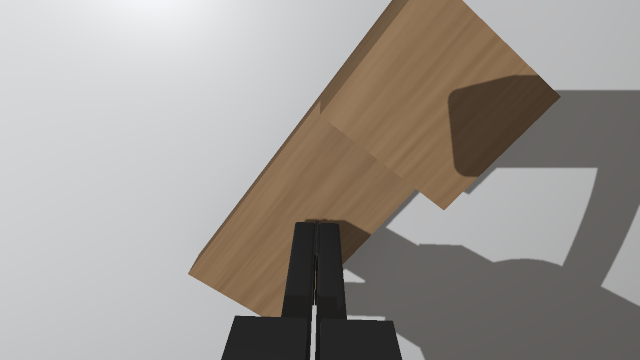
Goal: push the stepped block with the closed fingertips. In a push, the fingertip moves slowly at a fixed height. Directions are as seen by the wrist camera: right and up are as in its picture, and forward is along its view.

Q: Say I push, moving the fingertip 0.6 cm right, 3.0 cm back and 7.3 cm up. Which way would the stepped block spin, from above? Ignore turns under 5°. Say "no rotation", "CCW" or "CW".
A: CW

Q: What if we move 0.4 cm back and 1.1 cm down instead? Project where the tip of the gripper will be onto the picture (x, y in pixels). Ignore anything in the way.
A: [316, 273]
